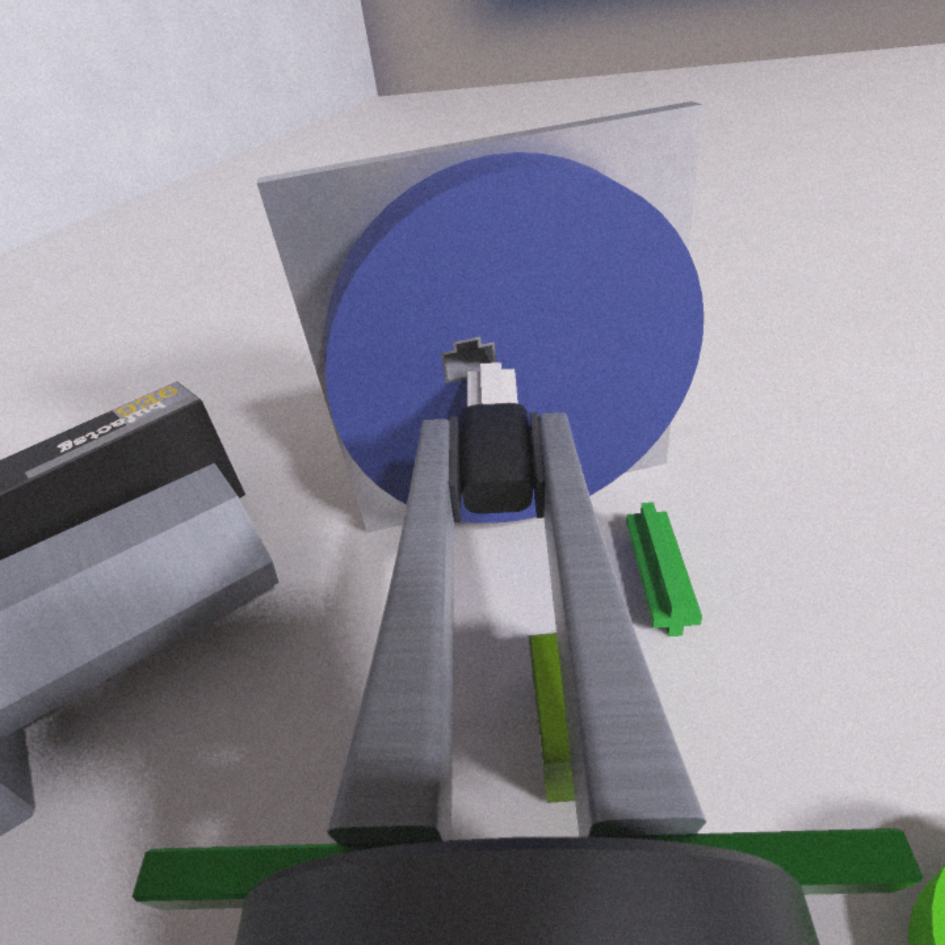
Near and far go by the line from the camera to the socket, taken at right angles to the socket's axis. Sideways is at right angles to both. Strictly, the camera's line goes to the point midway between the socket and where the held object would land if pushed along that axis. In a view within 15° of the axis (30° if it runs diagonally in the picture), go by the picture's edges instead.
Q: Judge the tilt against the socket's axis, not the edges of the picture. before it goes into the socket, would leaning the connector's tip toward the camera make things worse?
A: yes
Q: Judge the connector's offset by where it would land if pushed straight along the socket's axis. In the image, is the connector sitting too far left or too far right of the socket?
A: Right
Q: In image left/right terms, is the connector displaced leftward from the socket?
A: No
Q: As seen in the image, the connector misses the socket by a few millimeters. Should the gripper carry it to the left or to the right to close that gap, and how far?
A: To the left, 3 mm
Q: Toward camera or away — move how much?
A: 5 mm toward the camera.
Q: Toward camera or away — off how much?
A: 5 mm away from the camera.
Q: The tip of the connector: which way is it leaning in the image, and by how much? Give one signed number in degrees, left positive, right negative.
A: -14°
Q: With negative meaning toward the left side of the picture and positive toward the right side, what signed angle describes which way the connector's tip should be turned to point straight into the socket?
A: -14°
